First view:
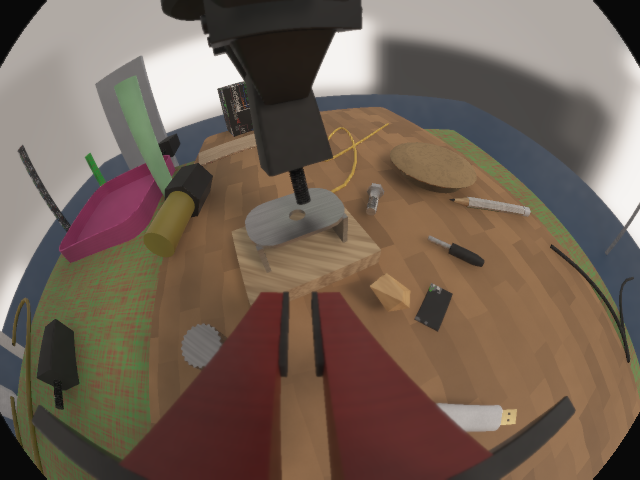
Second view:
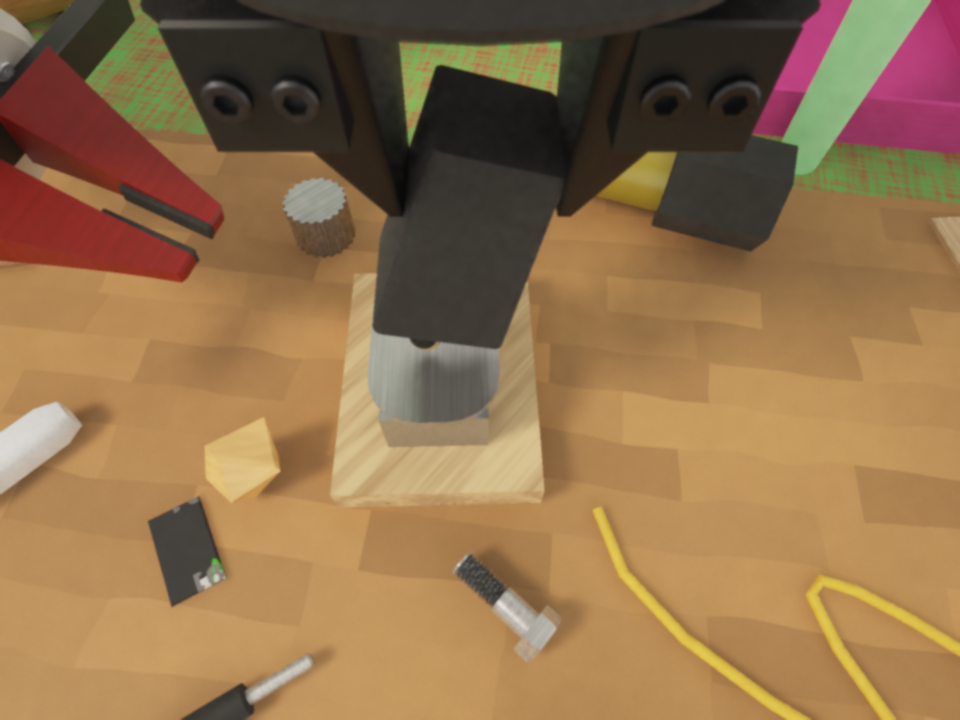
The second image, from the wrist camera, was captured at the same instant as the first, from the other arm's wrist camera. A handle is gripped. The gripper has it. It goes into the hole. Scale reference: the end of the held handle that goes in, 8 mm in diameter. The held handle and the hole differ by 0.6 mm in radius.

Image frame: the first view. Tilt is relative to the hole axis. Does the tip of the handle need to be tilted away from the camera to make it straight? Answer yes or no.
yes
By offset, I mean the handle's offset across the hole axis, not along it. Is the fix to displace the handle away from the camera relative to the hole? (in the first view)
No
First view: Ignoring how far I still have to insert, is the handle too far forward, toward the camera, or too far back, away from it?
It's too far back.
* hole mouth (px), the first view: (297,214)
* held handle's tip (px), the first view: (303,201)
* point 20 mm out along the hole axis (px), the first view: (291,184)
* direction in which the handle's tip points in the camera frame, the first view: [0.19, 0.82, 0.54]
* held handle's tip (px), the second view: (422,337)
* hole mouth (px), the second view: (426,336)
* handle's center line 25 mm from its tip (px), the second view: (442,281)
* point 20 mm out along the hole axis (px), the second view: (420,295)
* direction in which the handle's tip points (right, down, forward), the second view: [-0.27, 0.50, 0.82]
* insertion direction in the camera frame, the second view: [0.00, 0.50, 0.87]
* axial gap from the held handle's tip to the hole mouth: 0.0074 m
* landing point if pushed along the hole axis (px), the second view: (424,351)
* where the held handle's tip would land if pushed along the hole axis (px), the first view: (305,212)
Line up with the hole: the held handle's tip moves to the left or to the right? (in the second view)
right
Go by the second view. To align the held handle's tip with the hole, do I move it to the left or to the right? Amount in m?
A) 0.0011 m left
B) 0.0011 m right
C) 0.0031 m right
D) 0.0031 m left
B
